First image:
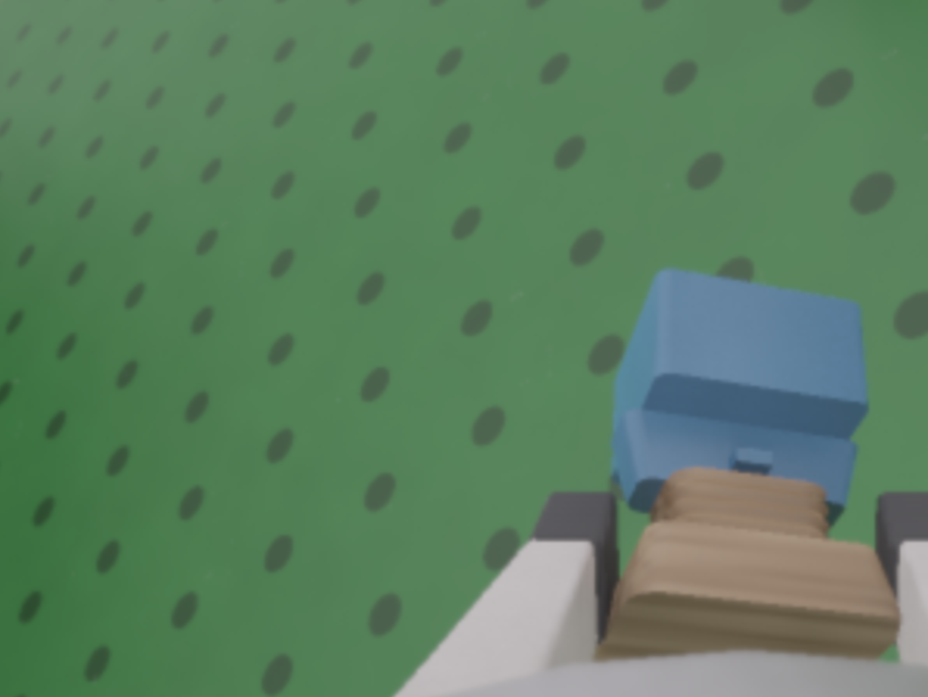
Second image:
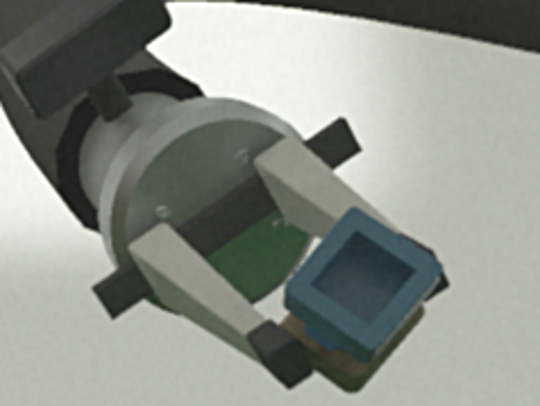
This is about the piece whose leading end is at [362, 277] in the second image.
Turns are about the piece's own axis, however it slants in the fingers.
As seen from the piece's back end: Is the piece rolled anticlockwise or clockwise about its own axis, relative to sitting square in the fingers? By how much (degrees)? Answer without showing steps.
Clockwise, 17°
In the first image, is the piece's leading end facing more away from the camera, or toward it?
Away
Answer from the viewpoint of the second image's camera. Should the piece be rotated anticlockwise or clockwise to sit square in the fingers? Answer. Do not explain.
Clockwise
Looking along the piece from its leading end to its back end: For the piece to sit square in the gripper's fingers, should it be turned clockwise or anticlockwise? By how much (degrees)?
Clockwise, 17°
